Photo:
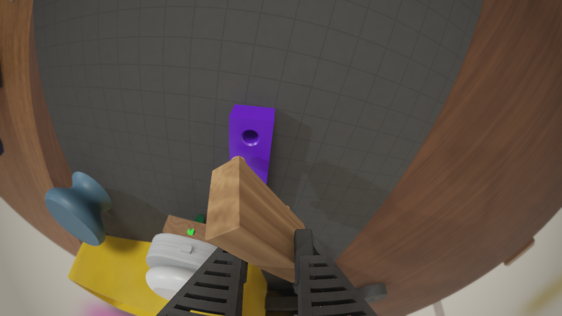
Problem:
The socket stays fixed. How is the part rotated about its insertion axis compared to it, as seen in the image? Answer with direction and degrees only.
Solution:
counterclockwise 36 degrees
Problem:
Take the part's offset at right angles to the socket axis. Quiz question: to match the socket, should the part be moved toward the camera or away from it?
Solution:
Toward it
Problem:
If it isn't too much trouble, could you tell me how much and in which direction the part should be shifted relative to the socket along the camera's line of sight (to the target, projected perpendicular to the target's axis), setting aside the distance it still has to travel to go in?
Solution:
4.8 mm toward the camera
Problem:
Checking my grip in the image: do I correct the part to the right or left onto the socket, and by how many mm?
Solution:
Left, 7.5 mm
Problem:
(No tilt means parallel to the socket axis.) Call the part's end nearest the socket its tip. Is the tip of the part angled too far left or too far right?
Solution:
Too far left
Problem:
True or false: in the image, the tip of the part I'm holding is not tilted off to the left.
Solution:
False
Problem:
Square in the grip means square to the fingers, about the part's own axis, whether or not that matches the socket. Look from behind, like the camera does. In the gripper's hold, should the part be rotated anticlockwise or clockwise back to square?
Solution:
It should be rotated clockwise by 29 degrees.
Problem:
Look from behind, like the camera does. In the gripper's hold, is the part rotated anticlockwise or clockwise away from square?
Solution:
It's rotated anticlockwise by 29 degrees.
